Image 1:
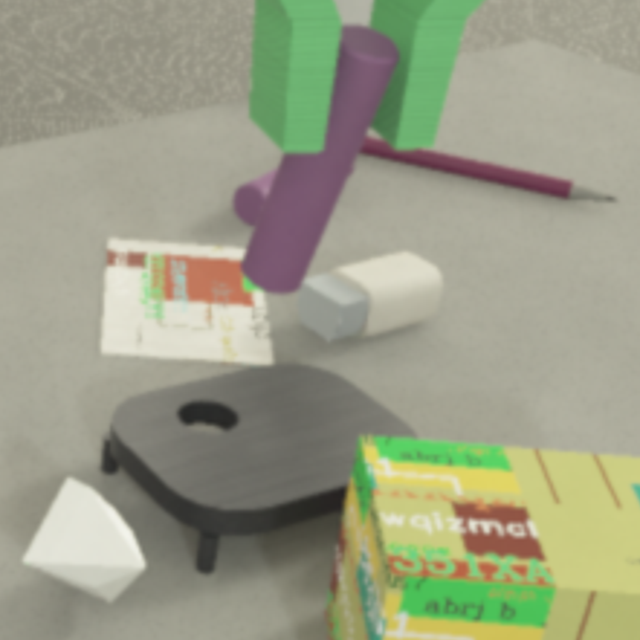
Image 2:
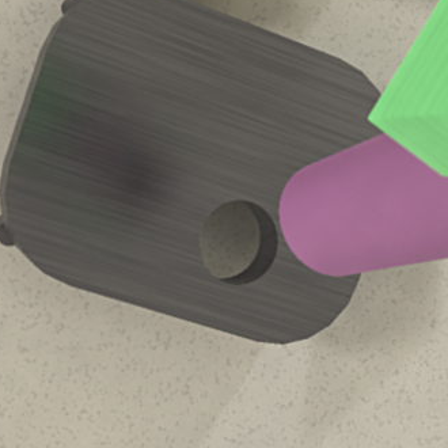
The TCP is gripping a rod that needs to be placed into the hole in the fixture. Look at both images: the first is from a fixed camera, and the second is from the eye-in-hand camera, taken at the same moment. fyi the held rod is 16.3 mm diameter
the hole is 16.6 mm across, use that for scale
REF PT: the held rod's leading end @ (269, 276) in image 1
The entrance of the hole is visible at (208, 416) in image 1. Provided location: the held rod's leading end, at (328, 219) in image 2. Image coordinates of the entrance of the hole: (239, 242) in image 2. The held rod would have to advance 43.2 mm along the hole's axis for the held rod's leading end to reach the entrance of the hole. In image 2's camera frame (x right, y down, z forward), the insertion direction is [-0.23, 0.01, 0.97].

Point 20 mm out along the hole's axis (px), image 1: (216, 351)
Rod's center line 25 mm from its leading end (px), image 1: (303, 194)
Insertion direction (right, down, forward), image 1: [-0.05, 0.85, 0.52]
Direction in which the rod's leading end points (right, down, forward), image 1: [-0.22, 0.72, 0.66]
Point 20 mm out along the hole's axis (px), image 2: (288, 257)
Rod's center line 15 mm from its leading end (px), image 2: (390, 201)
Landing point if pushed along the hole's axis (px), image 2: (210, 197)
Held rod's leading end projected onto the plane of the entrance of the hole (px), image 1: (248, 421)
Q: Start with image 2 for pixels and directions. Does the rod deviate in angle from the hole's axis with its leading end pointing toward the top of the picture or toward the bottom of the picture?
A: Down
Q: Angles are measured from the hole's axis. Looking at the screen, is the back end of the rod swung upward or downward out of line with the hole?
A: upward
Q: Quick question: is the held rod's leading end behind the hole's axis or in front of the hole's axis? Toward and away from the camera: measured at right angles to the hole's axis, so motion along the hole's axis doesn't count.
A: In front
